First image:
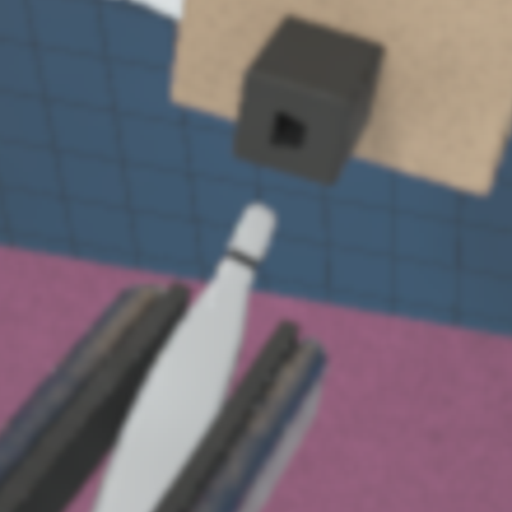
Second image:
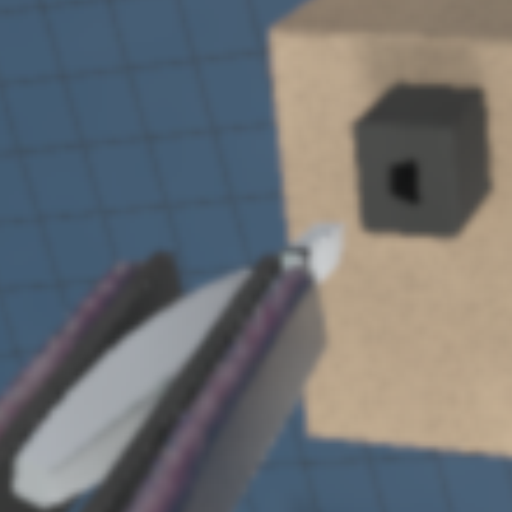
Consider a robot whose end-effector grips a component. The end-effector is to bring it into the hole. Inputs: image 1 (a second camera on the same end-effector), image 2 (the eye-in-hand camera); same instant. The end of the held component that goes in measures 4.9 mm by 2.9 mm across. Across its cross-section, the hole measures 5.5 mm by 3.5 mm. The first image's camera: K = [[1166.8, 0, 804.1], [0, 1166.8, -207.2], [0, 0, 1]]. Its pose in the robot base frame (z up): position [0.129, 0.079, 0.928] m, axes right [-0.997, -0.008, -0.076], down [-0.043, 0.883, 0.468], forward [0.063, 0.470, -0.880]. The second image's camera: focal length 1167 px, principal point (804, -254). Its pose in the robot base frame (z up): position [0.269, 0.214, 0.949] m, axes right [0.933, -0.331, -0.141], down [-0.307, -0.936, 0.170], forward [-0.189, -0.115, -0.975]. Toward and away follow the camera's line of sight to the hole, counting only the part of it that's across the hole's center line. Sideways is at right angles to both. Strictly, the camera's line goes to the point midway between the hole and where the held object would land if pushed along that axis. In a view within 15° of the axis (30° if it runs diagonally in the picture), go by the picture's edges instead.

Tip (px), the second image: (333, 235)
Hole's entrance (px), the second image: (403, 181)
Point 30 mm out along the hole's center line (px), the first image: (122, 391)
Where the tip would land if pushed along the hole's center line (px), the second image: (385, 179)
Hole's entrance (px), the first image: (288, 132)
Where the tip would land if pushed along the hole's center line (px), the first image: (308, 138)
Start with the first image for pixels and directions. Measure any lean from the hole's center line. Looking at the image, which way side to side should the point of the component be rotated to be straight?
Right
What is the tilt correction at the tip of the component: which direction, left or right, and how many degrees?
Right, 7.6°
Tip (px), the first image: (260, 217)
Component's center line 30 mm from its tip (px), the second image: (74, 447)
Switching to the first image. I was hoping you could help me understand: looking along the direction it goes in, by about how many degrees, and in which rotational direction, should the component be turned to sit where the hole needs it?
10.4° counterclockwise
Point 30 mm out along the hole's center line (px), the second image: (233, 373)
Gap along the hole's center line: 10.6 mm
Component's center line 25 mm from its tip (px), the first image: (147, 478)
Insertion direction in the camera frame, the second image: [0.14, -0.17, 0.98]
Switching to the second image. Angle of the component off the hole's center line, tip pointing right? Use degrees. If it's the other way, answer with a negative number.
6.7
